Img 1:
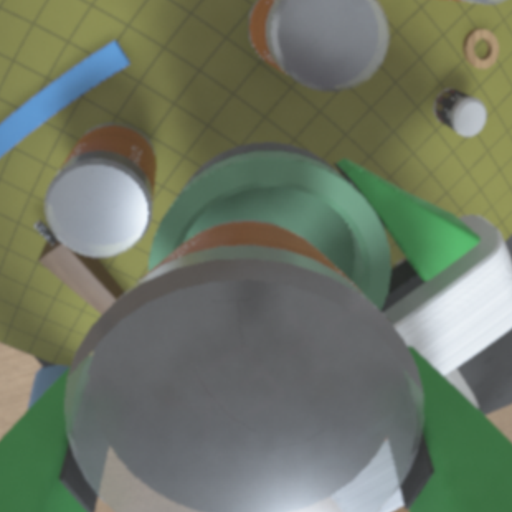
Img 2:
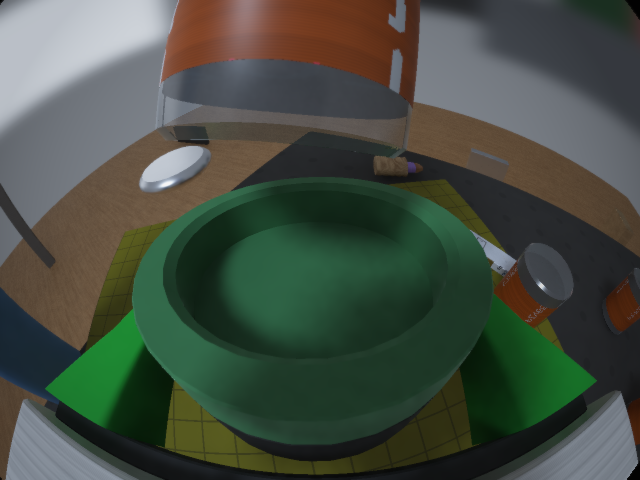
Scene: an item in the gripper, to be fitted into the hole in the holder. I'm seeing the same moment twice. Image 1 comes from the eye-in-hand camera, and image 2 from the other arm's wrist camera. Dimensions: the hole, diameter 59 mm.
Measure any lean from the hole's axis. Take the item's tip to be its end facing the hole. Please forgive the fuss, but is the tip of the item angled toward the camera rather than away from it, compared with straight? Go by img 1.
No
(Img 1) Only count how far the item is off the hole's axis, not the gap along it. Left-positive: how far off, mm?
7.2 mm
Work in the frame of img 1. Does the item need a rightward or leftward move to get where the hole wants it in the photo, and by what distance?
Rightward, 7.2 mm
